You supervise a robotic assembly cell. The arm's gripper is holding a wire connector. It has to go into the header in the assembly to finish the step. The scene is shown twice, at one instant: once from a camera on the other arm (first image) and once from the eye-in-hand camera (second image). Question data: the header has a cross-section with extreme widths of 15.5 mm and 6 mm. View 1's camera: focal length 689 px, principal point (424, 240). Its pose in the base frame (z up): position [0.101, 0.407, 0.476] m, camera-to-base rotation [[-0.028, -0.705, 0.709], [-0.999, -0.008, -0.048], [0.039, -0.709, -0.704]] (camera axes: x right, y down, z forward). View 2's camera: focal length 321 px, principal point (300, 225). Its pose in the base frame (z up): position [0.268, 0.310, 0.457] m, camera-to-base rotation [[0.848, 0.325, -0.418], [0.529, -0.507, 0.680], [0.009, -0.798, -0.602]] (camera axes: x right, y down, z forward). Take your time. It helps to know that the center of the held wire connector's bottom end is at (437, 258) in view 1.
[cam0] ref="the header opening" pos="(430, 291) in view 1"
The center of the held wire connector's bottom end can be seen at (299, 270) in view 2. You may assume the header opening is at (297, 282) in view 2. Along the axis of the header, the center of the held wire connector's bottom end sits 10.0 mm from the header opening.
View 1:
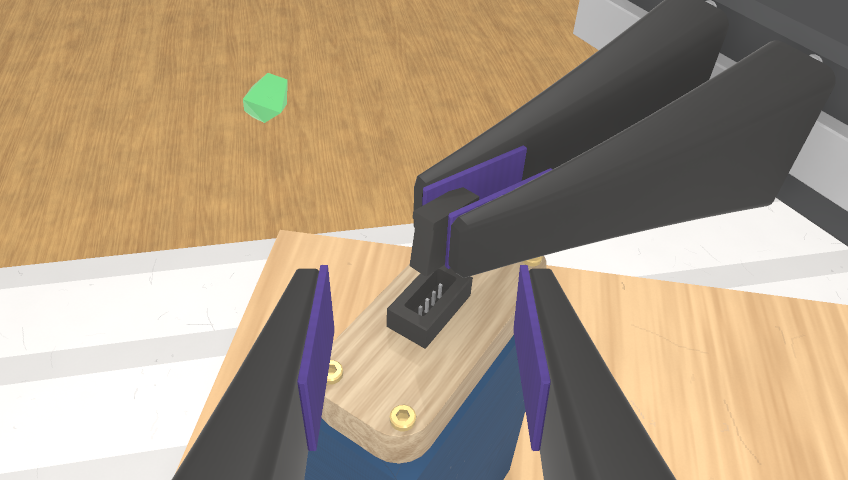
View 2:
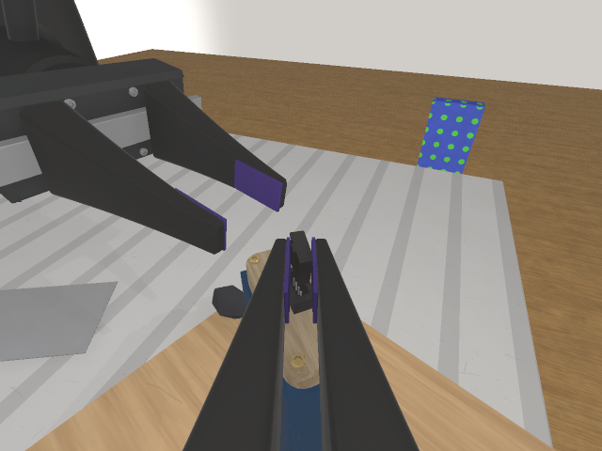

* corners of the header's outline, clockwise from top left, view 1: (437, 268), (457, 278), (423, 316), (403, 305)
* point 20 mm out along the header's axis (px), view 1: (435, 234)
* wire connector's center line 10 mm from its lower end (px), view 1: (443, 225)
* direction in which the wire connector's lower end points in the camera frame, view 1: [-0.12, 0.79, 0.60]
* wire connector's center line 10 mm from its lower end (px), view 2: (300, 255)
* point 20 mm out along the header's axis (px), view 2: (297, 250)
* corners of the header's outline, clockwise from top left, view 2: (285, 273), (297, 269), (310, 292), (297, 296)
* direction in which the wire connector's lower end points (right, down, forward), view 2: [-0.07, 0.70, 0.71]
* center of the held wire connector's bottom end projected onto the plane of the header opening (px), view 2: (299, 285)
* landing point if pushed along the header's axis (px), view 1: (435, 286)

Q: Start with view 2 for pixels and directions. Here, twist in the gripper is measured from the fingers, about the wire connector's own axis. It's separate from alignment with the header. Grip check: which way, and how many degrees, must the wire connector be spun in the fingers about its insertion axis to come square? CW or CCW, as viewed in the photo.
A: CW 14°

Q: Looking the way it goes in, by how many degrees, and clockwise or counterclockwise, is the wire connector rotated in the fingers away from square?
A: It's rotated 14° counterclockwise away from square.

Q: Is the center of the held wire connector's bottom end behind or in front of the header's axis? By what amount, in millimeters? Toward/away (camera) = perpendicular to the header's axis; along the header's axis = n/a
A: 2.0 mm in front

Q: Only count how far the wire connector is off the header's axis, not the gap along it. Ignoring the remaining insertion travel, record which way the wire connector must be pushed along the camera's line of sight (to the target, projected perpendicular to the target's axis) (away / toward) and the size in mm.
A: Away, 2.0 mm

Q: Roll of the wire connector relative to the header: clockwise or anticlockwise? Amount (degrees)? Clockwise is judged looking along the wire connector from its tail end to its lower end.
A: 8° clockwise

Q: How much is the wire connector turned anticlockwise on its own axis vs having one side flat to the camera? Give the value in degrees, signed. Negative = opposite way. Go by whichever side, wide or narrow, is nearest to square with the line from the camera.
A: +19

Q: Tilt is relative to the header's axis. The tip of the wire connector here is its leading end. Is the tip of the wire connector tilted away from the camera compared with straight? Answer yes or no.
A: yes

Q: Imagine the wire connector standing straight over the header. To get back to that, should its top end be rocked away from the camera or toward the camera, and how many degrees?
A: Away from the camera, 8 degrees.

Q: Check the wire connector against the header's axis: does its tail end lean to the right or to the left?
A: right

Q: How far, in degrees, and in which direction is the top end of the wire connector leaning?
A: 3° to the right

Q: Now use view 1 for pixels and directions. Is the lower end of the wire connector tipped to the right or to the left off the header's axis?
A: left
